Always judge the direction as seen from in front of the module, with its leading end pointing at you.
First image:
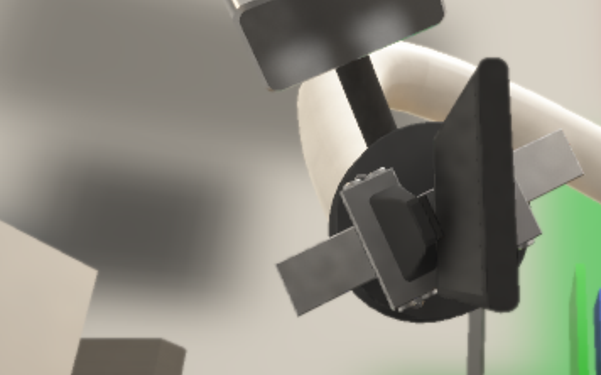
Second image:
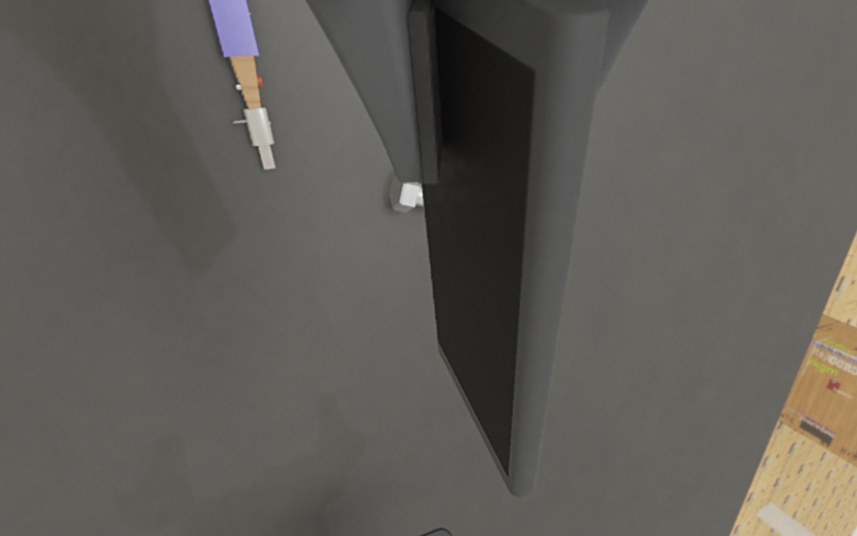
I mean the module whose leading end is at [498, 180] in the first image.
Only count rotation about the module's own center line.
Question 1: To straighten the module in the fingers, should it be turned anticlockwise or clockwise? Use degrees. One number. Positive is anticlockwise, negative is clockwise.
23.5

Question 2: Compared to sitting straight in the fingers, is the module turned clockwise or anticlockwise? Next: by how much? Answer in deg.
Clockwise, 23.5°
